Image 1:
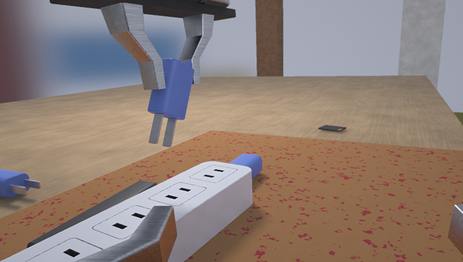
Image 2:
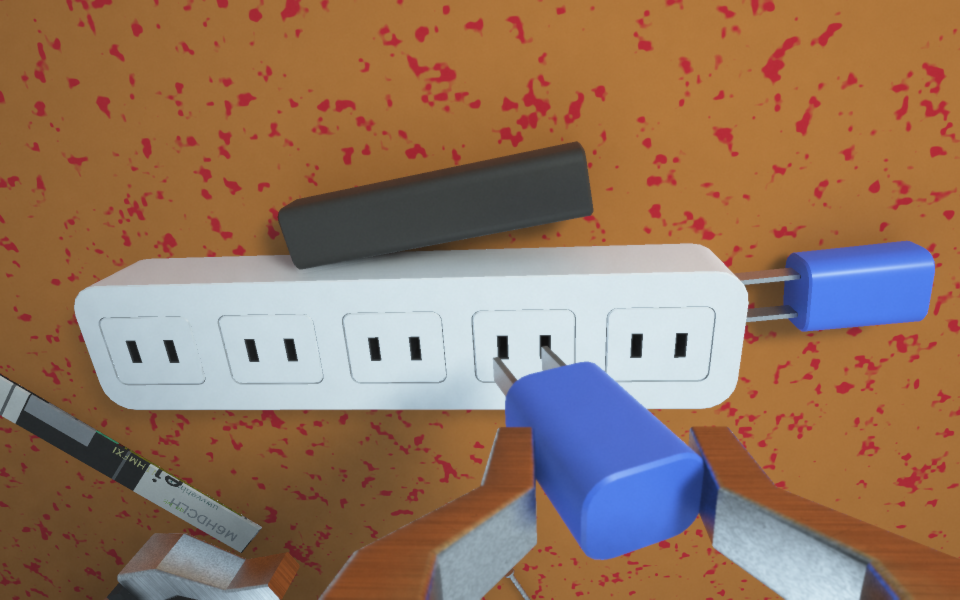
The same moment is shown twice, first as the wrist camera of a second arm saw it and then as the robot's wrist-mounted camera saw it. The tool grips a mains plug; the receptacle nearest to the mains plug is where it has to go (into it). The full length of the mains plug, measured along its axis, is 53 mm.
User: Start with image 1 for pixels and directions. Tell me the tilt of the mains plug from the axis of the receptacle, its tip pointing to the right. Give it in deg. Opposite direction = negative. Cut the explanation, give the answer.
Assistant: -16
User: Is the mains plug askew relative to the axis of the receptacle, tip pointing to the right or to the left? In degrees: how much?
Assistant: 16° left
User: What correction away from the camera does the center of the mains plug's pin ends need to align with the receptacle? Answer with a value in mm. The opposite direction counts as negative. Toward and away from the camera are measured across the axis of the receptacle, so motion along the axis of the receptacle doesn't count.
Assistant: -7.7
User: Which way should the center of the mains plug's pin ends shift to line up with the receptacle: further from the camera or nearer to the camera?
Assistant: Nearer
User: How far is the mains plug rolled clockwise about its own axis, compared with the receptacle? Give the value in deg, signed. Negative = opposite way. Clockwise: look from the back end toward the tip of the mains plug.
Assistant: 0
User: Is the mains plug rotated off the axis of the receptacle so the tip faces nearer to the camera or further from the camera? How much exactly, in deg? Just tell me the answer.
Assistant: 17° nearer
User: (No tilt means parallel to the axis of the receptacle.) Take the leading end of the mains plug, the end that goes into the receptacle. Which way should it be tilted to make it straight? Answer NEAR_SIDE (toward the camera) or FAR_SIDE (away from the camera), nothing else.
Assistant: FAR_SIDE
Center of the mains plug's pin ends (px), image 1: (160,145)
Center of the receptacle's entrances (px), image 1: (178,193)
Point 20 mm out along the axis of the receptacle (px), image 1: (175,162)
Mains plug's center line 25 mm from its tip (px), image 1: (168,106)
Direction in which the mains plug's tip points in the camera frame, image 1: [-0.18, 0.98, -0.12]
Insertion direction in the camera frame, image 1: [0.04, 0.97, 0.22]
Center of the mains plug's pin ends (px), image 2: (520,362)
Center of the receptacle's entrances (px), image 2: (523,347)
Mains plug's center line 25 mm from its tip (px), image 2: (567,417)
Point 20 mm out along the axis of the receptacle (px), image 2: (523,382)
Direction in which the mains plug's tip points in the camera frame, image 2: [-0.33, -0.35, 0.88]
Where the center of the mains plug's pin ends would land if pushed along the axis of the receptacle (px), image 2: (521,312)
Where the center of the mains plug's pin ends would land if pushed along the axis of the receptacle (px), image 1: (164,190)
